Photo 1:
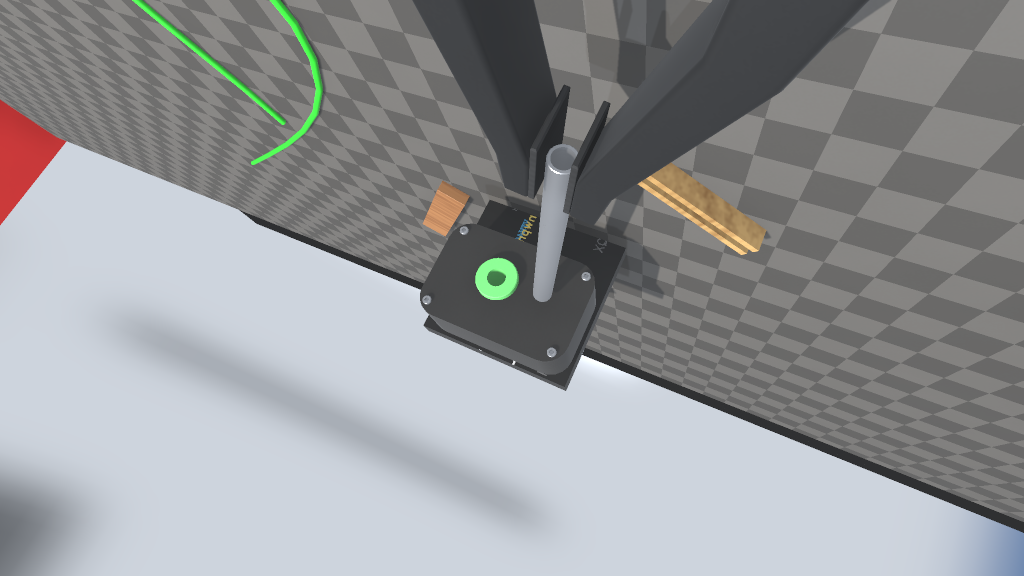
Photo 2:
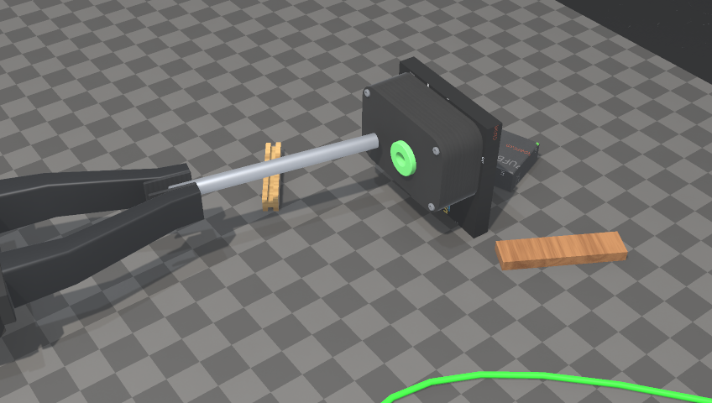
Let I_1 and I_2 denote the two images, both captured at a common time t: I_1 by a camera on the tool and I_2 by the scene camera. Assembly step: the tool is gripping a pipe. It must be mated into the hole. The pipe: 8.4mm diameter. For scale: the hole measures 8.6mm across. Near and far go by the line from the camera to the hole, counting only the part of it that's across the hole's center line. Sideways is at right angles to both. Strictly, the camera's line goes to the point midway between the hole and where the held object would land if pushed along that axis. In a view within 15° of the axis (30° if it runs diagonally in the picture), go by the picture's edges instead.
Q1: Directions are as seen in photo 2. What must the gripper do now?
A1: Tilt the pipe's rear end 6 degrees down in the image and 7 degrees towards the camera, pivoting on its tip. Shift the pipe 14.8 mm down in the image and 17.0 mm towards the camera. Then push it straight in.
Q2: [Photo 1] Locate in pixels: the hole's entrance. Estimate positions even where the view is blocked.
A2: [496, 277]
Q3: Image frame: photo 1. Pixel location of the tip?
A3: [542, 292]
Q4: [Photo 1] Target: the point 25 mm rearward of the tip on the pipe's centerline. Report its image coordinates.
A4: [545, 274]
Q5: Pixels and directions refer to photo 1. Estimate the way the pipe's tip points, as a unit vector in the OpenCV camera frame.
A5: [-0.01, 0.29, 0.96]
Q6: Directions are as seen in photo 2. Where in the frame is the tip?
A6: [375, 140]
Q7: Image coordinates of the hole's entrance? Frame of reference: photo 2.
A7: [400, 159]
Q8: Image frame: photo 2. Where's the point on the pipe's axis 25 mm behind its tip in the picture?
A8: [334, 151]
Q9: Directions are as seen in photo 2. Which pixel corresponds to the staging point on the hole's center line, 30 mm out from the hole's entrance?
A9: [354, 178]
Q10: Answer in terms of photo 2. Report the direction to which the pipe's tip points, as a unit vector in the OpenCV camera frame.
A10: [0.91, -0.26, 0.32]
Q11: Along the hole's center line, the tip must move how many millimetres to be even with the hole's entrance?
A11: 0.8 mm
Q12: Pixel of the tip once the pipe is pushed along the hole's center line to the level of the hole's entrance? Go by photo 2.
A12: [376, 139]
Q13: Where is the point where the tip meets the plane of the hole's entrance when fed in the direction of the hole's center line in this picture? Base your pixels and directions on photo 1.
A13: [542, 293]
